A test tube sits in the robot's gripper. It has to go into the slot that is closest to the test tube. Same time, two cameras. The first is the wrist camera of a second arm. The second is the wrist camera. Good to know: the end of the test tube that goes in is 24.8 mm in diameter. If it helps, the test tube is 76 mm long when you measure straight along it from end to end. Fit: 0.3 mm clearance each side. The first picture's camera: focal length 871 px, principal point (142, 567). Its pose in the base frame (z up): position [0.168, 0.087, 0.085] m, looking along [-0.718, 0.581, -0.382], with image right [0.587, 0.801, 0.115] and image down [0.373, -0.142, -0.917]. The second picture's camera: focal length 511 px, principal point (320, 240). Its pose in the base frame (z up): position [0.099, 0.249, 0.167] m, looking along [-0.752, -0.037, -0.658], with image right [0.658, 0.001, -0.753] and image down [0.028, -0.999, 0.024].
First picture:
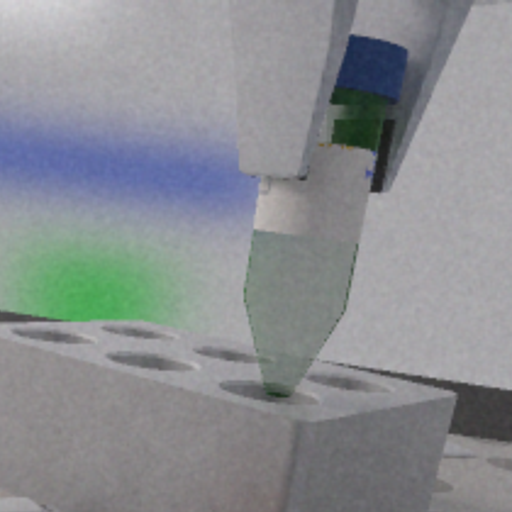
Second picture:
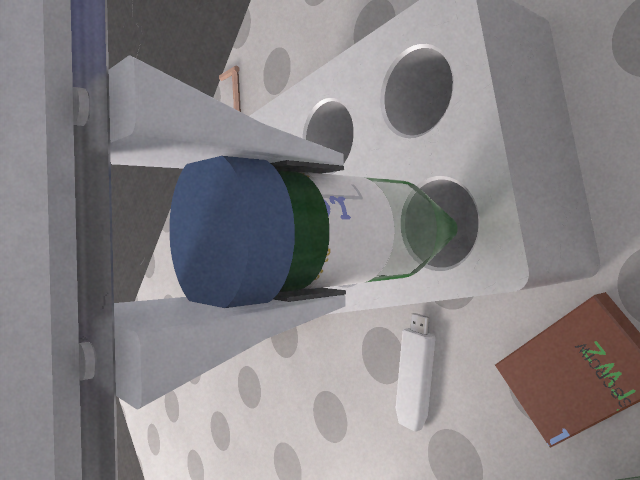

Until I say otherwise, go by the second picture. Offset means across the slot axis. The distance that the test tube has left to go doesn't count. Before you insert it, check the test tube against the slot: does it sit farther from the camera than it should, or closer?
Closer
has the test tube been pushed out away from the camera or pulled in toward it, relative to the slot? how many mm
pulled in toward the camera, 3.8 mm
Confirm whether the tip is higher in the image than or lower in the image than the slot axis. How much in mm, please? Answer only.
lower, 1.4 mm
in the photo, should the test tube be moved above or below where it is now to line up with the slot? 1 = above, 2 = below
1
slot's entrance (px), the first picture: (271, 392)
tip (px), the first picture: (278, 394)
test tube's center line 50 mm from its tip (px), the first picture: (316, 177)
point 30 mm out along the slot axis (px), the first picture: (292, 268)
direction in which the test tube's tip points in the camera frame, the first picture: [-0.11, 0.92, 0.38]
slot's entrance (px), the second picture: (437, 223)
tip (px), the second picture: (448, 228)
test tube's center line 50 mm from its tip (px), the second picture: (312, 230)
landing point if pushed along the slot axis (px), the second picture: (448, 228)
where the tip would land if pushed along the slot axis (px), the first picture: (278, 395)
